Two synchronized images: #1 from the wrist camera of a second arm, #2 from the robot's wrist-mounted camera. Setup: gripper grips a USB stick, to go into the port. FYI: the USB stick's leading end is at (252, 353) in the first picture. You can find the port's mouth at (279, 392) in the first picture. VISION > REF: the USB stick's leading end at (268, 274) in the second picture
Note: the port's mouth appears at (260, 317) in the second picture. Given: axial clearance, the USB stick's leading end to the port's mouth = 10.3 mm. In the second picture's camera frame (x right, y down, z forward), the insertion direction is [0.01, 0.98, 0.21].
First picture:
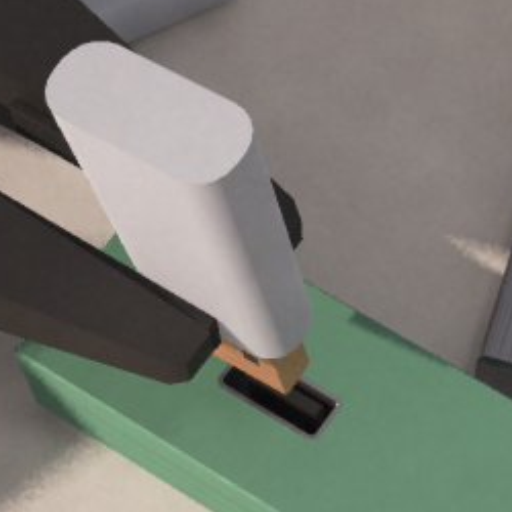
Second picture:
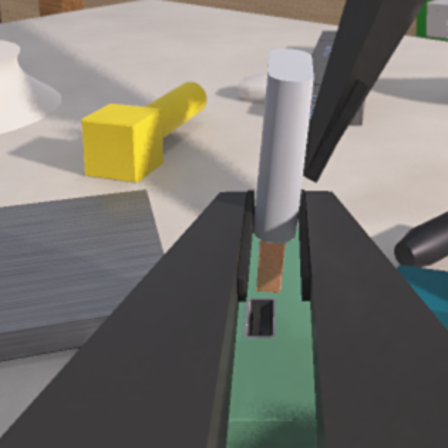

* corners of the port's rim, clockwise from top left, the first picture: (246, 348), (338, 403), (313, 437), (220, 381)
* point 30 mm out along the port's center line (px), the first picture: (262, 244)
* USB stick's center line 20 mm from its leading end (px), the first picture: (211, 258)
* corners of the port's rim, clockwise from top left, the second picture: (249, 299), (273, 299), (272, 336), (246, 336)
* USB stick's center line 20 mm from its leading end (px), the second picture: (278, 180)
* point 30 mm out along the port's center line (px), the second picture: (257, 175)
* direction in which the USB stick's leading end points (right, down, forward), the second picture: [-0.09, 0.95, 0.28]
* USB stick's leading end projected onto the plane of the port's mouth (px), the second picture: (269, 321)
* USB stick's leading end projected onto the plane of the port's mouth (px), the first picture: (259, 398)
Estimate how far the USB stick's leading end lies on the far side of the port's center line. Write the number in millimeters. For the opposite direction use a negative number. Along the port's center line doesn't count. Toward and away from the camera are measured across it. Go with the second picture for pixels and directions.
-1.5
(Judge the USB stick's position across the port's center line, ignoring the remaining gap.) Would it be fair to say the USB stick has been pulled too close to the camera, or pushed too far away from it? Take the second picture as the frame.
pulled
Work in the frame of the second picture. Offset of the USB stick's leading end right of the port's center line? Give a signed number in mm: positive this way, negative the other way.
1.8
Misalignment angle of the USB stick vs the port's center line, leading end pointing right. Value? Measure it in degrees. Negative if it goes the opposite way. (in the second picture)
-6
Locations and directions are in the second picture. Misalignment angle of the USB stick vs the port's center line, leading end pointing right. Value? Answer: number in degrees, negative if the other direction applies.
-6
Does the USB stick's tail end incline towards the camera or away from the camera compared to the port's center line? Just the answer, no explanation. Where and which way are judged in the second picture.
towards
